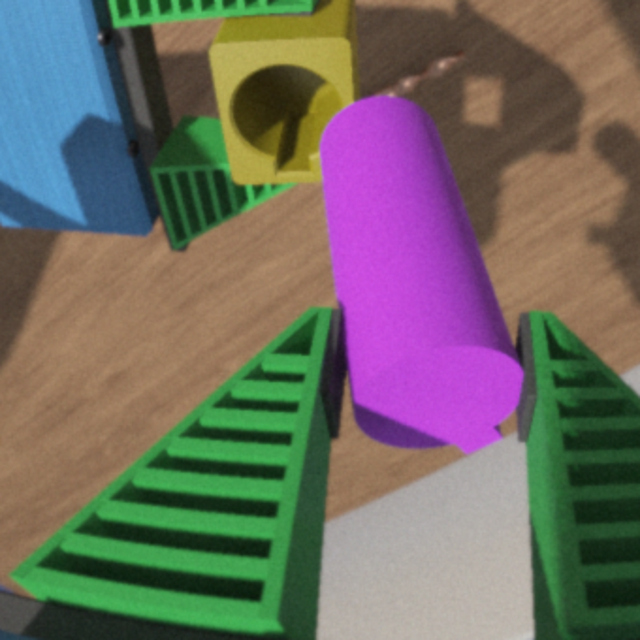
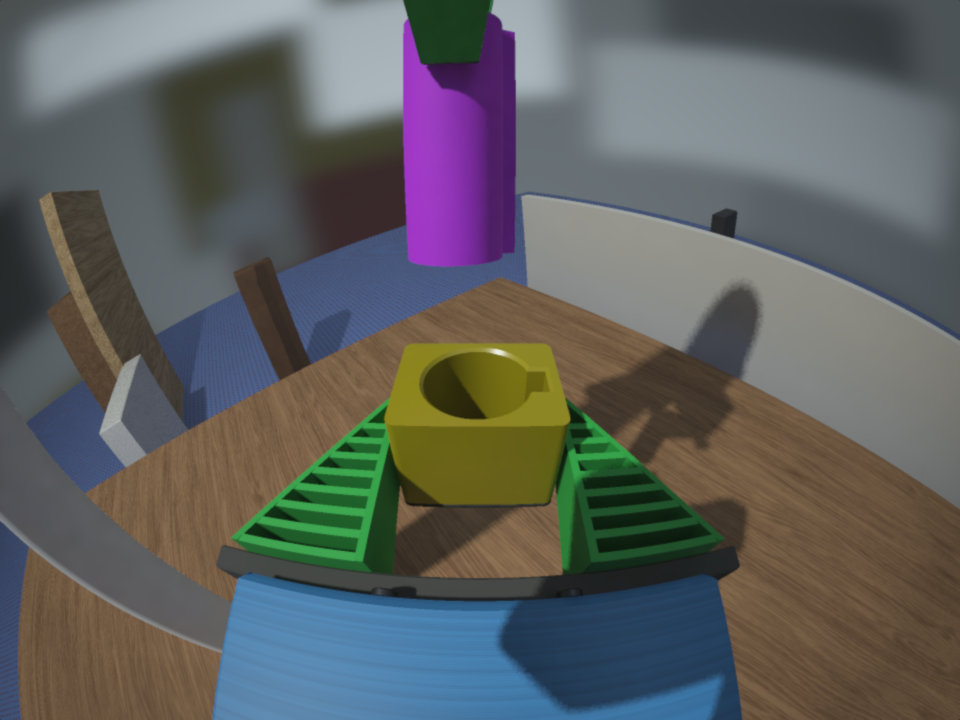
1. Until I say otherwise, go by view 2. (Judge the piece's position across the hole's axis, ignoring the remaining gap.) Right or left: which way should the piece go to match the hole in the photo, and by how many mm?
Right, 5 mm
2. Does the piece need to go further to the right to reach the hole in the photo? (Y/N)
Y
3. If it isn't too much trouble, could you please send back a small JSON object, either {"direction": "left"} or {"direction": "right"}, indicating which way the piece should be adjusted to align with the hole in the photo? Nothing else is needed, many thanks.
{"direction": "right"}
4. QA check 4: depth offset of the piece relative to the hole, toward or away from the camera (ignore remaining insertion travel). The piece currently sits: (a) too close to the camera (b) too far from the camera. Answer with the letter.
b
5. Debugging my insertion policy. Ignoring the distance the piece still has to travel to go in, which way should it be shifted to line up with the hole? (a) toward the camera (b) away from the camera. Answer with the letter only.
a
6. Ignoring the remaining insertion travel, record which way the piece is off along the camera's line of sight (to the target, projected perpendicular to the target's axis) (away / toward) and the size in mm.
Away, 22 mm
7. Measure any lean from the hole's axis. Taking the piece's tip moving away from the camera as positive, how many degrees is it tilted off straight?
-8°
